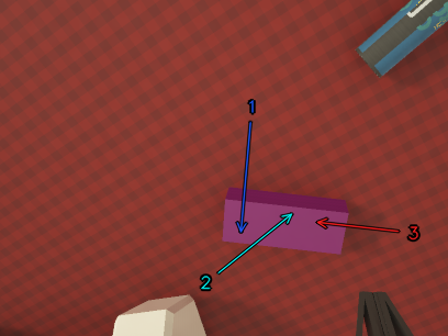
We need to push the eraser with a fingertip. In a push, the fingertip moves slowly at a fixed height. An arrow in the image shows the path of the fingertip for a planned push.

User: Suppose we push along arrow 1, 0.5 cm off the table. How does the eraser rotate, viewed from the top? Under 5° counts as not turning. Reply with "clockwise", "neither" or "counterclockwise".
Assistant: counterclockwise
